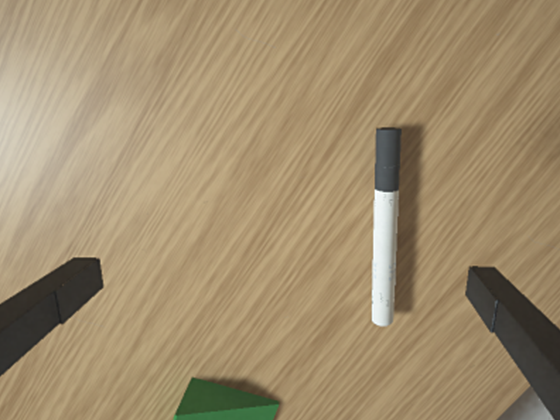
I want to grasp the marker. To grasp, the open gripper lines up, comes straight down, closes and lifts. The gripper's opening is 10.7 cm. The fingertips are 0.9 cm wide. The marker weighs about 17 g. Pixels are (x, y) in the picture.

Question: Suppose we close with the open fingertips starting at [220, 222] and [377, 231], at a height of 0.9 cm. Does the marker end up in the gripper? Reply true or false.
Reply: false
